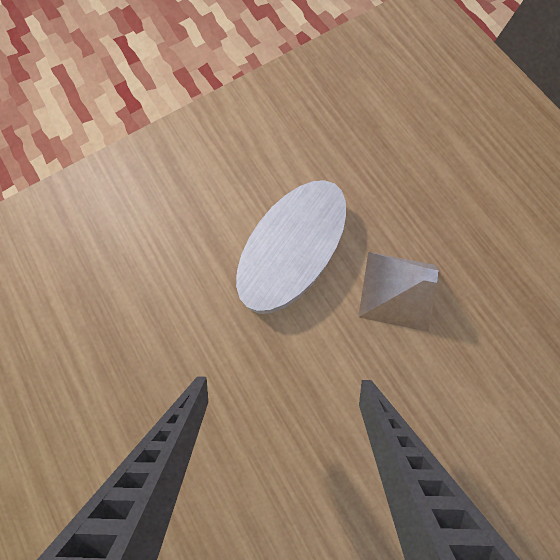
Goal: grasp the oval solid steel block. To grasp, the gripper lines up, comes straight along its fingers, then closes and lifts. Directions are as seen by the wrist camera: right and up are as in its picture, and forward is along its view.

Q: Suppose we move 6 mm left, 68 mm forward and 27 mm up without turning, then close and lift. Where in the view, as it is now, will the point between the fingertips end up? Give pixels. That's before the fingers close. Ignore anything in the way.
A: [273, 314]

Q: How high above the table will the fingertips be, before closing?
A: 17 mm

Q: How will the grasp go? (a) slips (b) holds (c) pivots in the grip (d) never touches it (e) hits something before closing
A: a

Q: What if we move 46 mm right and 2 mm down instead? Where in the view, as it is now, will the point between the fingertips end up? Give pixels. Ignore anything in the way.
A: [384, 395]

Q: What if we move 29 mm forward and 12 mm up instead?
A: [282, 349]
